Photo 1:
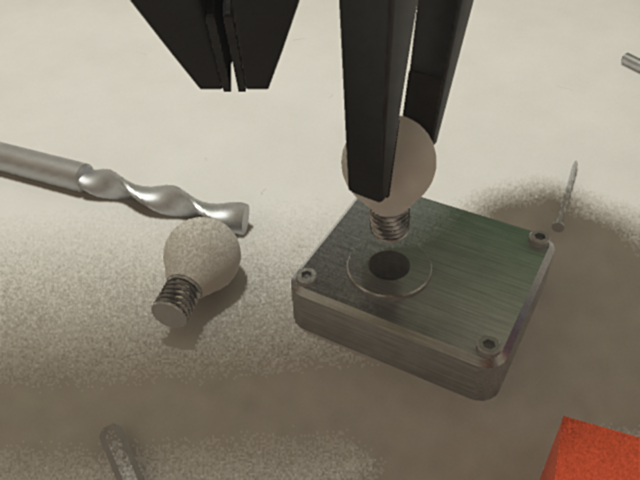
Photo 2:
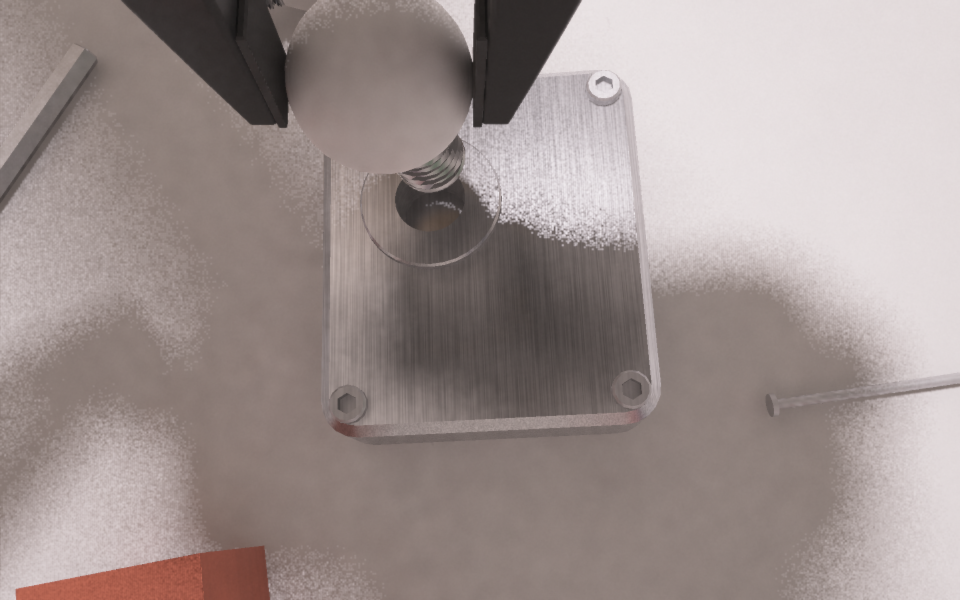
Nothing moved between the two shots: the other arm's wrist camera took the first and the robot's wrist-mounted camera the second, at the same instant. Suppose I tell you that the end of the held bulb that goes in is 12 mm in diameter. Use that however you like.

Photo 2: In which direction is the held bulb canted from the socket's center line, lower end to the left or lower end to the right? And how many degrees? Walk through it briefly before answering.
Lower end at (432, 161)
30 mm back along its center line: (373, 68)
If it were straight, that would be at (402, 63)
The difference has a component of 29.7 px to the left
At about 7.59 px/mm, that's 29.7 / 7.59 = 3.9 mm
Its top leans asin(3.9 / 30) = 7° that way, so its lower end points to the right
Answer: 7° right
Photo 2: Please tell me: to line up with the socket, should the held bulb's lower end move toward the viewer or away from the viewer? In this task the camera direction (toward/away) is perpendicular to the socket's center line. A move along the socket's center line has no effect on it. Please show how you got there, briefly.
Photo 2: lower end at (432, 161), socket at (429, 198)
Photo 1: lower end at (390, 228), socket at (389, 265)
Let g be the gap along the axis, d the offset away from photo 2's camera, and s the offset to the right in photo 2
s ≈ 2.4 mm
In photo 2 it looks 5.7 mm out along the axis: 0.4 g + 0.92 d - 0.02 s = 5.7
In photo 1 it looks 10.8 mm out along the axis: 0.71 g + 0.1 d + 0.7 s = 10.8
Solving: g = 12.7 mm, d = 0.7 mm
Answer: toward
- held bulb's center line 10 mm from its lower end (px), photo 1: (389, 205)
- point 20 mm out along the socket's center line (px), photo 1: (391, 215)
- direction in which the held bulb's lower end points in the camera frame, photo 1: [0.09, 0.64, 0.76]
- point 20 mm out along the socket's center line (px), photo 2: (413, 149)
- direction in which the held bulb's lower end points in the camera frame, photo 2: [0.20, 0.24, 0.95]
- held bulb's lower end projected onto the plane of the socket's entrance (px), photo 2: (441, 191)
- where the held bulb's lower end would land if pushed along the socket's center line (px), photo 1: (388, 259)
